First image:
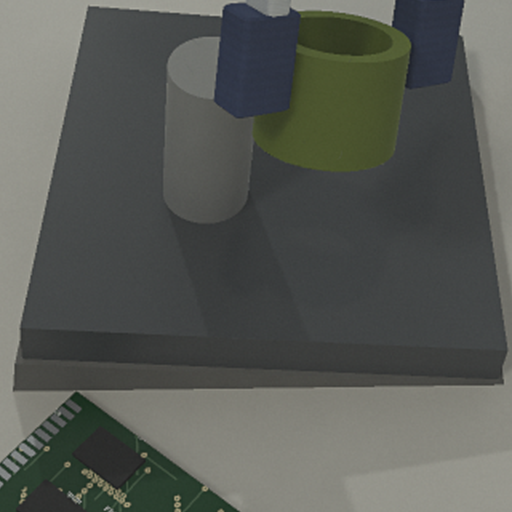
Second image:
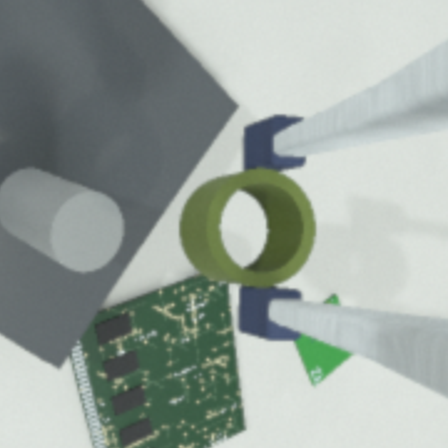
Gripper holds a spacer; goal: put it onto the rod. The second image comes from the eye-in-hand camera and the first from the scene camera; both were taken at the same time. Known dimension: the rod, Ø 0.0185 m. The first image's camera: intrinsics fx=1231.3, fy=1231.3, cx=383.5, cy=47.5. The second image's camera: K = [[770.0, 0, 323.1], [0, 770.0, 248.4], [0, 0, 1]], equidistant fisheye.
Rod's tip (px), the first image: (214, 67)
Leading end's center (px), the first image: (323, 140)
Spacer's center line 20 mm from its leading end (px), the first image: (337, 36)
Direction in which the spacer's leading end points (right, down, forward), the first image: [-0.14, 0.93, 0.33]
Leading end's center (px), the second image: (229, 229)
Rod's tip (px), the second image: (88, 232)
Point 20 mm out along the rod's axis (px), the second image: (131, 253)
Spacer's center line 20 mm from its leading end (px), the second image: (262, 227)
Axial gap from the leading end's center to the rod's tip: 8.5 mm
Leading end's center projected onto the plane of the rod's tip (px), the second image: (209, 222)
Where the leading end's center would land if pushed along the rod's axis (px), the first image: (318, 172)
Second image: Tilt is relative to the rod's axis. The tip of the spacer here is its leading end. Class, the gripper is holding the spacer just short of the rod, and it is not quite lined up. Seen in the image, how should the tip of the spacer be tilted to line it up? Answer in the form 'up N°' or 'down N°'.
up 7°
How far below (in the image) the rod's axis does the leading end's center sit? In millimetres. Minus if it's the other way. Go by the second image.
-13.0
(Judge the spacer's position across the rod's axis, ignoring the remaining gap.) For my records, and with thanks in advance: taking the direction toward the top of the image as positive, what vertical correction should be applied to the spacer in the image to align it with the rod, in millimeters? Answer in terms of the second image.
-13.0 mm
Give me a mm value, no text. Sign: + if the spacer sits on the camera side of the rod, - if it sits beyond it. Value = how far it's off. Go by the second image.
-31.1
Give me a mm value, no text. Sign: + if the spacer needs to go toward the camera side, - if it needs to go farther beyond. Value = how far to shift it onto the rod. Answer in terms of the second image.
31.1
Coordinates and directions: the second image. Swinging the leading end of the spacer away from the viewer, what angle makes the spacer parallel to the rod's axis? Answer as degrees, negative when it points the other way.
-20
